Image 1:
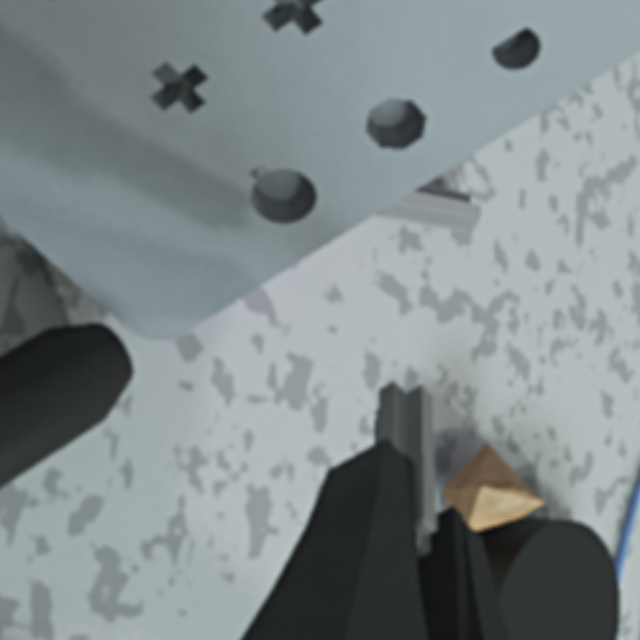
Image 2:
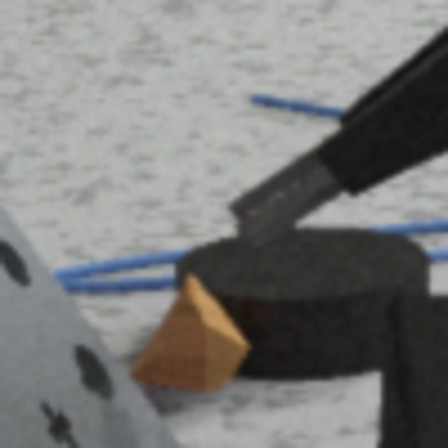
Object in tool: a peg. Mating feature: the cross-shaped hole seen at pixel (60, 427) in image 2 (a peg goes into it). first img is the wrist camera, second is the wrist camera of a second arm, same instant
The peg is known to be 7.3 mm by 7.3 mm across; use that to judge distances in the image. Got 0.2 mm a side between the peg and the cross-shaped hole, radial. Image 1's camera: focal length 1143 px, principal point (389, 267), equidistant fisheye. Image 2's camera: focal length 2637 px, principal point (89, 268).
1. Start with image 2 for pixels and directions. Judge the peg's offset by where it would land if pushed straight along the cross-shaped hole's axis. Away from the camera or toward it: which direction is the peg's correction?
Toward the camera.
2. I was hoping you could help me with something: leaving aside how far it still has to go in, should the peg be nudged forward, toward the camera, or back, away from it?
forward
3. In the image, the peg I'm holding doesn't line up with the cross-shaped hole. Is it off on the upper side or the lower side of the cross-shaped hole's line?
upper
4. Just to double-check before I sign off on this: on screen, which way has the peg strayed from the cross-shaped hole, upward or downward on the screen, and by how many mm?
Upward, 8.8 mm
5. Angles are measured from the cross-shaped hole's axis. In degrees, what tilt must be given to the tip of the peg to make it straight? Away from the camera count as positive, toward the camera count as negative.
-8°
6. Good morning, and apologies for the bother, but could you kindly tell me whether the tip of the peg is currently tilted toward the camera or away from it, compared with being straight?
Away
